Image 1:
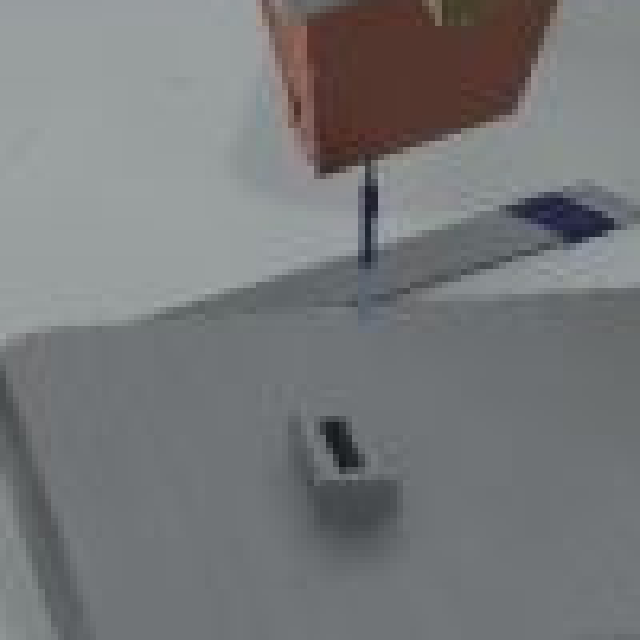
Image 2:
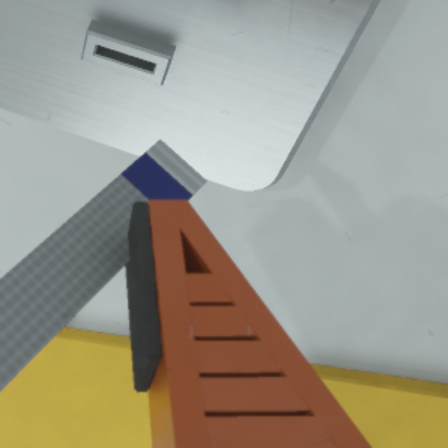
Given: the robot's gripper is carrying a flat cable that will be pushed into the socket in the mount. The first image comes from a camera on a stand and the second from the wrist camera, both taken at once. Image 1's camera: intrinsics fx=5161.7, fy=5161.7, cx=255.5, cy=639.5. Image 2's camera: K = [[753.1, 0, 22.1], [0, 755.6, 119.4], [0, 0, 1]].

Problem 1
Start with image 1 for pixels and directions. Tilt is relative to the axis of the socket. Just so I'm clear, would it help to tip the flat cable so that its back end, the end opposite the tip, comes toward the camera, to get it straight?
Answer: Yes
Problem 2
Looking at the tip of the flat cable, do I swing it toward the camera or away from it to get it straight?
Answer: Away
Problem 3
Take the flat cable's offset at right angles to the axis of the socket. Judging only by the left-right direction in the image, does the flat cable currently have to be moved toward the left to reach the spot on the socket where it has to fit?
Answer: Yes
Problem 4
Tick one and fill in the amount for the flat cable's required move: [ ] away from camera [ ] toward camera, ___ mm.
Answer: Away from camera, 13 mm
